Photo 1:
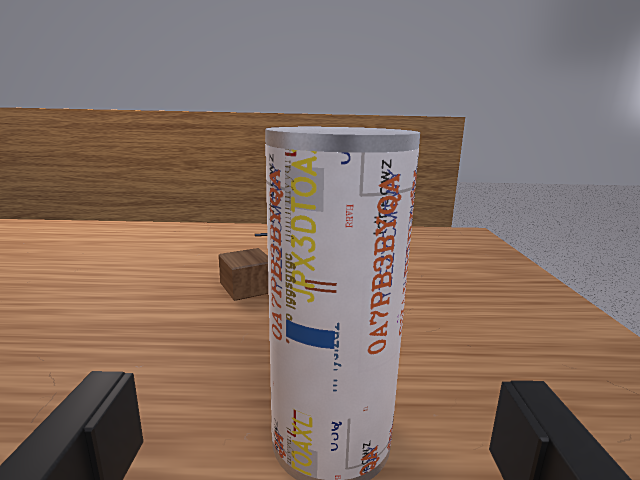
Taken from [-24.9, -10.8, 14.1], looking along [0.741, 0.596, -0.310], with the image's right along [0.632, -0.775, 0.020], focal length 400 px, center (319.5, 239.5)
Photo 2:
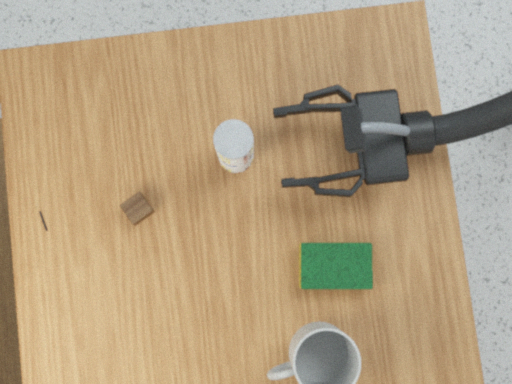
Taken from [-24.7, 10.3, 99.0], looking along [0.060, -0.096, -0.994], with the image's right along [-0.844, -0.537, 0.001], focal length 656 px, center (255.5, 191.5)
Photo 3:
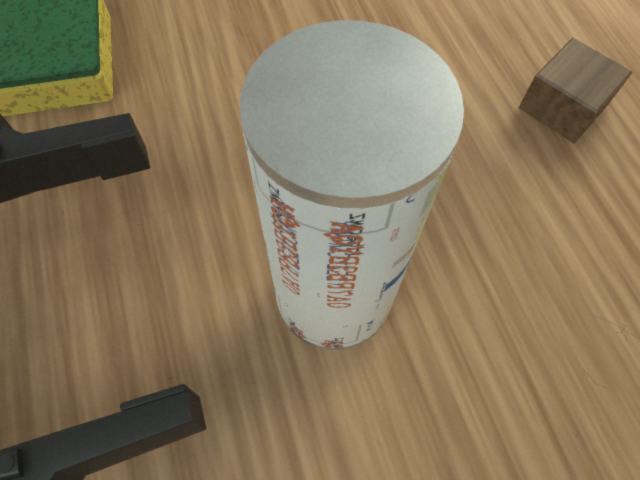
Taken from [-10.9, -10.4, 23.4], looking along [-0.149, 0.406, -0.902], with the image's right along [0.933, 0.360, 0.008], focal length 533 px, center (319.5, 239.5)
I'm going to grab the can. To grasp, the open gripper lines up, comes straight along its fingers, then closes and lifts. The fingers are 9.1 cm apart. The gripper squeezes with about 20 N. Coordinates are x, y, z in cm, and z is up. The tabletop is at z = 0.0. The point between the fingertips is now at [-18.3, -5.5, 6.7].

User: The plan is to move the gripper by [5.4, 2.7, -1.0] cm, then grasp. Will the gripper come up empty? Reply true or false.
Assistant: false

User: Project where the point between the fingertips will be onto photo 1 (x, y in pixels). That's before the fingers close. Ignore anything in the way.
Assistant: [349, 327]

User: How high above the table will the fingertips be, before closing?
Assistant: 5.7 cm

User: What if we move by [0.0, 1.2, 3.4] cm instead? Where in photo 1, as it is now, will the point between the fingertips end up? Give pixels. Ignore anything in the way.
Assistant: [282, 275]

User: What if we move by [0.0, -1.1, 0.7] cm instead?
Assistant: [353, 408]

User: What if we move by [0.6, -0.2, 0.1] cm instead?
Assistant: [337, 399]

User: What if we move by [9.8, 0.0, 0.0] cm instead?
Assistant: [459, 289]

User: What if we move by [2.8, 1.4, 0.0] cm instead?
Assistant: [339, 346]

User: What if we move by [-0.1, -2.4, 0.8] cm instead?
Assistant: [402, 438]
